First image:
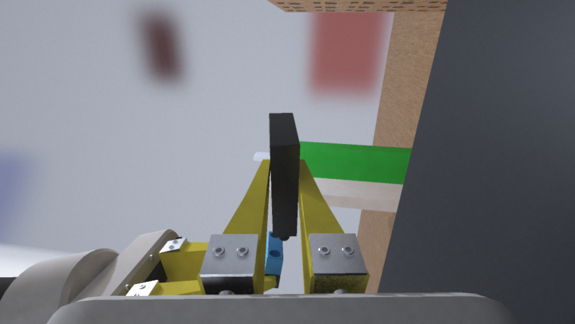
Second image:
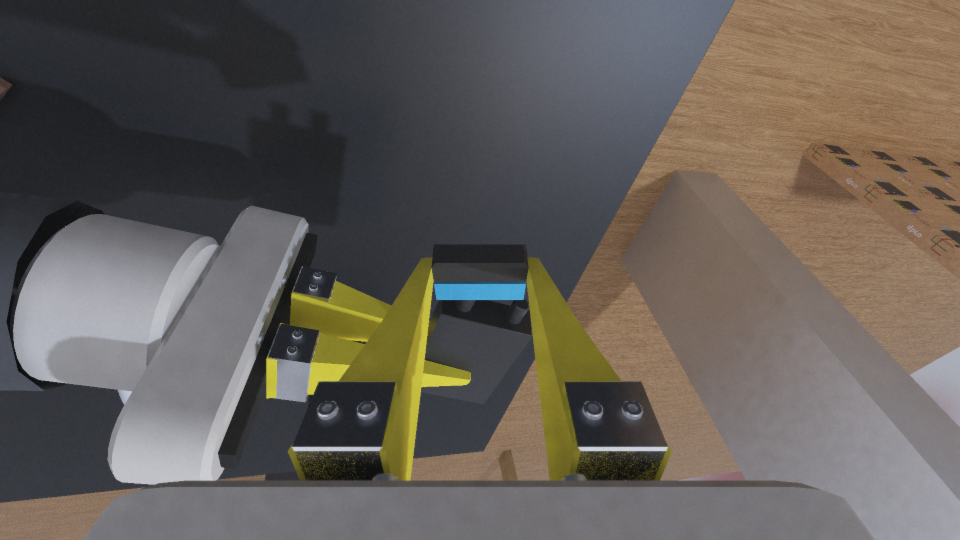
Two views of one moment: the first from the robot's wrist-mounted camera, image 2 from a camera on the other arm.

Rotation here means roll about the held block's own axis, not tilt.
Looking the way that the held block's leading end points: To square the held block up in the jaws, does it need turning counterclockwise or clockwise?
clockwise
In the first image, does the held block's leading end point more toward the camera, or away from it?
away
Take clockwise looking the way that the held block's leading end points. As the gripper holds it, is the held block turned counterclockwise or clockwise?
counterclockwise
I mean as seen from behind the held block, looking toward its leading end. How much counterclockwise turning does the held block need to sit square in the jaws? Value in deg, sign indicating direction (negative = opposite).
-3
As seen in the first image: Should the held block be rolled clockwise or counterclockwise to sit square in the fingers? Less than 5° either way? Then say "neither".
neither
